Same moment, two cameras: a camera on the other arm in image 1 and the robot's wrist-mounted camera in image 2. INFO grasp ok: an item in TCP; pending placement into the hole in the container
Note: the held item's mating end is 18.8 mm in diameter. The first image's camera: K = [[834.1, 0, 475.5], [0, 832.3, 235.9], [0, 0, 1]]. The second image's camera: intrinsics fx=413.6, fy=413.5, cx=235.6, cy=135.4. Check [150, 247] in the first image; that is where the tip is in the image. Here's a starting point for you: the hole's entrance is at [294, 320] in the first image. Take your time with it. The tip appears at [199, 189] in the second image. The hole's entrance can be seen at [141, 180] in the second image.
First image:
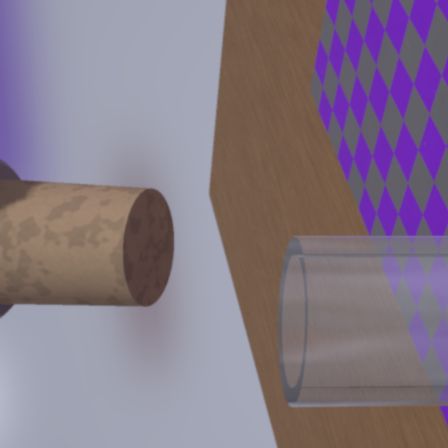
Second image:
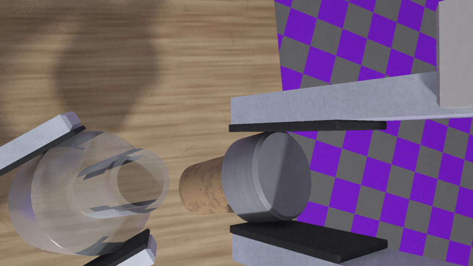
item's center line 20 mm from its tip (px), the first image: [21, 242]
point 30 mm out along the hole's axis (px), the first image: [83, 321]
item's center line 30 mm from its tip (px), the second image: [263, 177]
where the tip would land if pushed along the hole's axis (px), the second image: [166, 195]
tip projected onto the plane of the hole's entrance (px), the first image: [300, 247]
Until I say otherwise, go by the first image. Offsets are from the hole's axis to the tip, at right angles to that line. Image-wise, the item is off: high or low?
High
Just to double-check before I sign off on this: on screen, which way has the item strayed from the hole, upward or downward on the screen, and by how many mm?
Upward, 10.9 mm
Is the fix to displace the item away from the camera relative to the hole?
No
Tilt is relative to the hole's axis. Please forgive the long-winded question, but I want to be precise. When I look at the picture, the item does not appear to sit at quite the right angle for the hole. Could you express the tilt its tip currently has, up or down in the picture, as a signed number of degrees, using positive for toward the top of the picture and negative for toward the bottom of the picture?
-2°
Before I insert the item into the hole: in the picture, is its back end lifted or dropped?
Lifted
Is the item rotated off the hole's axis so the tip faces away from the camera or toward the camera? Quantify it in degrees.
toward, 5°
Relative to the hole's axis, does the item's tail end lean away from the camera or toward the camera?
away
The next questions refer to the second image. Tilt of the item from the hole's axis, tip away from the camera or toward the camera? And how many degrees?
toward, 5°
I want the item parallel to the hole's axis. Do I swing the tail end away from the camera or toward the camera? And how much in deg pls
toward, 5°
